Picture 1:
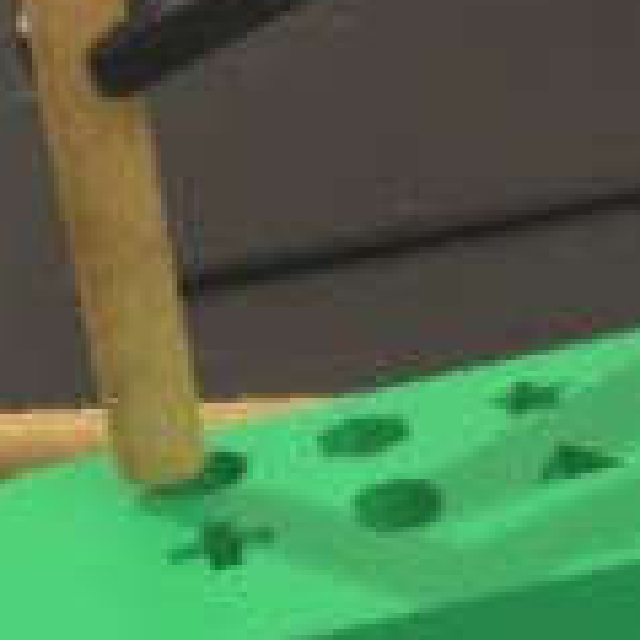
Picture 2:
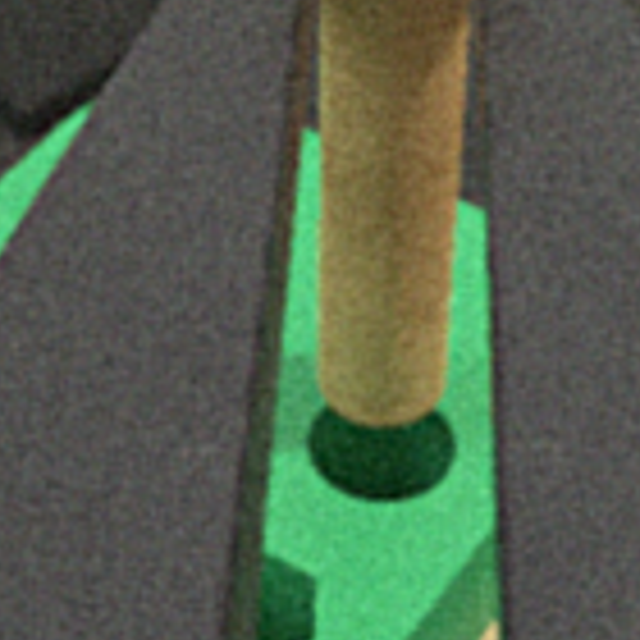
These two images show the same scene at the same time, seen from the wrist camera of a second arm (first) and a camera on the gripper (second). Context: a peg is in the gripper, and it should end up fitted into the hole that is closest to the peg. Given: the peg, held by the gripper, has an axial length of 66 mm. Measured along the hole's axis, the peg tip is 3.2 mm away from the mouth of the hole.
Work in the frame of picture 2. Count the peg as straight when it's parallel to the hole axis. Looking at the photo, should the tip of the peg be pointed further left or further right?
It should be pointed further left.
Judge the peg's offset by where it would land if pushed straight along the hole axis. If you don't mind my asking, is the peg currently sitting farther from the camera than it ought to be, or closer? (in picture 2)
farther
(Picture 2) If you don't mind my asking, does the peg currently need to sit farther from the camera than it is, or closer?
closer
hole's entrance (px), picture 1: (197, 473)
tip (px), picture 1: (161, 465)
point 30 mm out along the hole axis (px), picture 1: (147, 224)
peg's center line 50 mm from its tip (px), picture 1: (79, 29)
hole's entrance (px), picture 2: (381, 444)
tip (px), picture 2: (382, 376)
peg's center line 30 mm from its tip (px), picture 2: (391, 104)
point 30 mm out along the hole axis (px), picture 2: (403, 180)
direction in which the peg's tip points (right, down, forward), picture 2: [-0.03, 0.80, 0.61]
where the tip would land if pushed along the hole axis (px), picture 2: (380, 401)
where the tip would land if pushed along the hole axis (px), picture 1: (167, 490)
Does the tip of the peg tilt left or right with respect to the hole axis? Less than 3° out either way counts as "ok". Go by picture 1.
ok
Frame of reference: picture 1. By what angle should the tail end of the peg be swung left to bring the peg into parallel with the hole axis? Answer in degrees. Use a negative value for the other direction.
1.0
